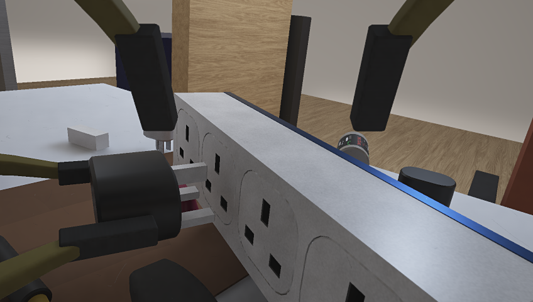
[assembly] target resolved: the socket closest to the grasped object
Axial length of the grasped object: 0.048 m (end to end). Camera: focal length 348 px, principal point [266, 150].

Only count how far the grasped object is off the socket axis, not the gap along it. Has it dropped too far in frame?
Yes
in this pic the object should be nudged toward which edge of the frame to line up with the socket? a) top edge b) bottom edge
a
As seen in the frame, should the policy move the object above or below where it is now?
Above
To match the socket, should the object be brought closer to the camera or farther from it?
Farther
